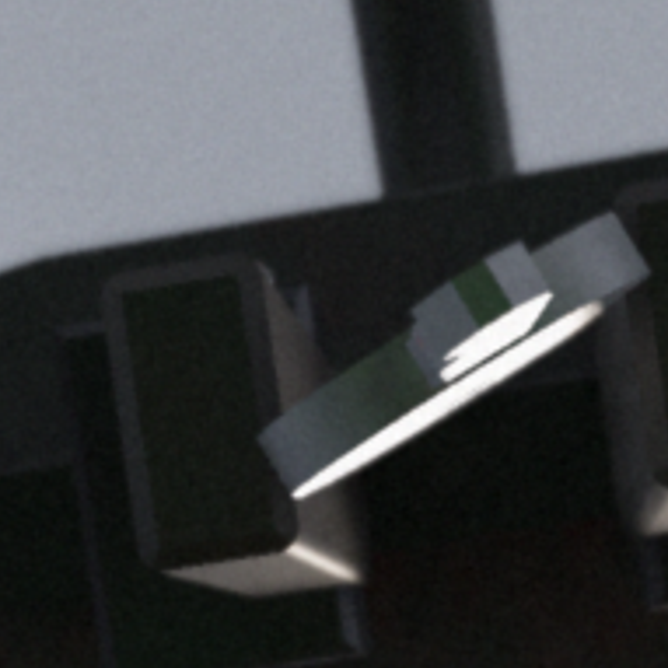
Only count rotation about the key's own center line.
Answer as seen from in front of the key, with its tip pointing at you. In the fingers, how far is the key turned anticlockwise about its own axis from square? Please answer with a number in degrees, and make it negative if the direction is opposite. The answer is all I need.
+23
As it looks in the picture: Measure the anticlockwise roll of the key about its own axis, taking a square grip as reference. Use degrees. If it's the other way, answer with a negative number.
+23
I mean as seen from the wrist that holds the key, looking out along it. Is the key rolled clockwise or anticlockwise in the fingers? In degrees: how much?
23 deg clockwise
